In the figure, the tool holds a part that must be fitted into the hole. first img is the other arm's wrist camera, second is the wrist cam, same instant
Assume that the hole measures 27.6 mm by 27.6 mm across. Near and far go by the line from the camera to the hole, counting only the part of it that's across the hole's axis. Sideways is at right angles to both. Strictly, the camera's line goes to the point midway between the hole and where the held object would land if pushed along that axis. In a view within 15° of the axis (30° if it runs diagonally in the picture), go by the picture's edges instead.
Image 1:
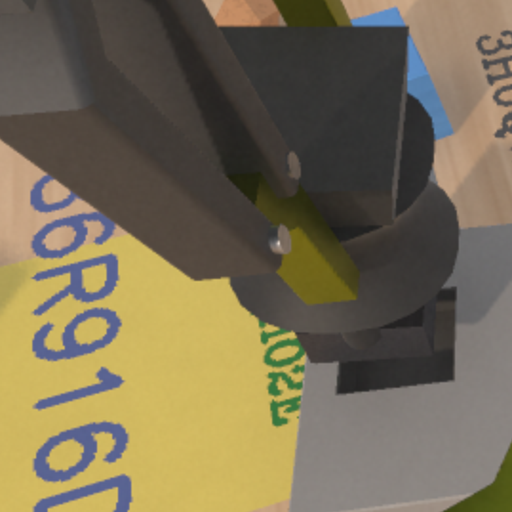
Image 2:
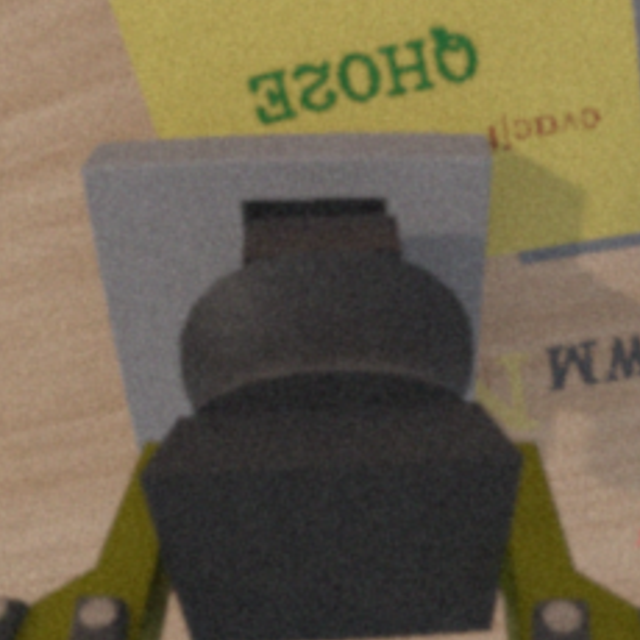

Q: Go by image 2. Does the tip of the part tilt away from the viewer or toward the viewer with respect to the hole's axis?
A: Toward
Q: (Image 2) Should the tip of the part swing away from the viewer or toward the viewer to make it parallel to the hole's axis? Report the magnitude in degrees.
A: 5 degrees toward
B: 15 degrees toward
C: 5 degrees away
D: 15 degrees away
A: C
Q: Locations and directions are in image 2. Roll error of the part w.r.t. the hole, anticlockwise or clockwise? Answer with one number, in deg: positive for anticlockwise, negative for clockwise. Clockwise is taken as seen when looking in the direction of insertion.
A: 0
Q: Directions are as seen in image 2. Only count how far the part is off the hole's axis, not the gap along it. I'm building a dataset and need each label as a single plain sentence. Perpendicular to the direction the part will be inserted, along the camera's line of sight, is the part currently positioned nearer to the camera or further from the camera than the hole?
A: It is positioned nearer to the camera.
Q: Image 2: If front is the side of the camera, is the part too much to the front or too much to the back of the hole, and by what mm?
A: Too much to the front, 2 mm.
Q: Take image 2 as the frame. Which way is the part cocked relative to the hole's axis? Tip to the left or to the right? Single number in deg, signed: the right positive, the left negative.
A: -5
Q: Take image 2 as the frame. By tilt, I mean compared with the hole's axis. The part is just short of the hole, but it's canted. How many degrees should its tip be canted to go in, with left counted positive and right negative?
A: -5°
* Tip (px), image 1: (378, 316)
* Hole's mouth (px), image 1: (398, 338)
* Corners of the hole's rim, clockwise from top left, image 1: (346, 300), (454, 288), (452, 379), (337, 393)
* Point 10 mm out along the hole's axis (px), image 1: (384, 318)
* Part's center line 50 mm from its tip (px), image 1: (317, 172)
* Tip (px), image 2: (323, 274)
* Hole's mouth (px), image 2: (316, 262)
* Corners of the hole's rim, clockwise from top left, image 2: (243, 202), (385, 199), (385, 320), (254, 321)
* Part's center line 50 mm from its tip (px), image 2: (332, 468)
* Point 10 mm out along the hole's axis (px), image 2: (313, 287)
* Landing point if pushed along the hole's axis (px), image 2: (325, 254)
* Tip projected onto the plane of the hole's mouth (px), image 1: (390, 333)
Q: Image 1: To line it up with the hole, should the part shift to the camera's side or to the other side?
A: the camera's side
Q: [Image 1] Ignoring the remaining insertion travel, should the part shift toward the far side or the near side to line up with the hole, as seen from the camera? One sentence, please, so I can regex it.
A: It should shift toward the near side.
